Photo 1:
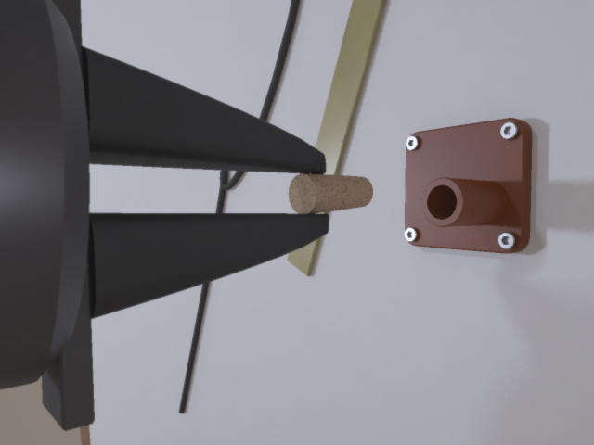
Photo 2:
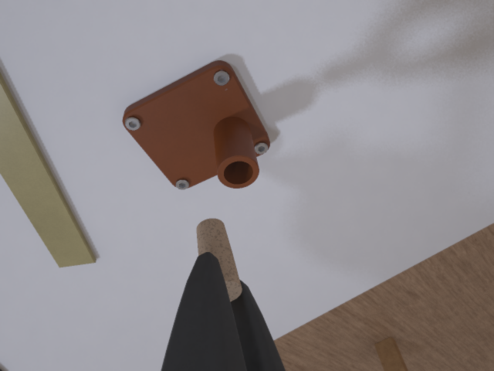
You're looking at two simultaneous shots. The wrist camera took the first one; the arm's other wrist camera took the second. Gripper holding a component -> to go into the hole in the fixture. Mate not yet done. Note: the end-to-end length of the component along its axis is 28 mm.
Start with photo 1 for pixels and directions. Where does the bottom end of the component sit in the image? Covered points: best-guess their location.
(361, 191)
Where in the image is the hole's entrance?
(441, 202)
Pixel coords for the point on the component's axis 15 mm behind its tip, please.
(331, 193)
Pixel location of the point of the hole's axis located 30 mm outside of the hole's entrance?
(387, 201)
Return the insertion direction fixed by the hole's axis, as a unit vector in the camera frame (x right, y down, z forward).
[0.78, -0.02, 0.62]
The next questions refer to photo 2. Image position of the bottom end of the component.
(210, 228)
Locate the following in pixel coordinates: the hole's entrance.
(238, 173)
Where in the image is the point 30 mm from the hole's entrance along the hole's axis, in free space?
(246, 223)
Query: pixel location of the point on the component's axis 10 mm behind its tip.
(214, 248)
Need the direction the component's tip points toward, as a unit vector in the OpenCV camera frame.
[-0.20, -0.65, 0.73]
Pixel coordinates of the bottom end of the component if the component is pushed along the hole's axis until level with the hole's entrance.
(207, 180)
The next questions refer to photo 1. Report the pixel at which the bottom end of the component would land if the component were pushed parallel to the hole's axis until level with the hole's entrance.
(412, 193)
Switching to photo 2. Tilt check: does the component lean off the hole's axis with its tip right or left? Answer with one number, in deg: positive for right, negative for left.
-5
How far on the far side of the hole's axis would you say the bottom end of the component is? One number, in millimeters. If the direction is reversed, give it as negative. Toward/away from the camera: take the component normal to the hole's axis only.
2.0
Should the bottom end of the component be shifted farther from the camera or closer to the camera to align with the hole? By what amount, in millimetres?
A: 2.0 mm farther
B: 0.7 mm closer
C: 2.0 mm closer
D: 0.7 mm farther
C
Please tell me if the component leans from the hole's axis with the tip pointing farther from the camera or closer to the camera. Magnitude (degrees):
1 degree closer
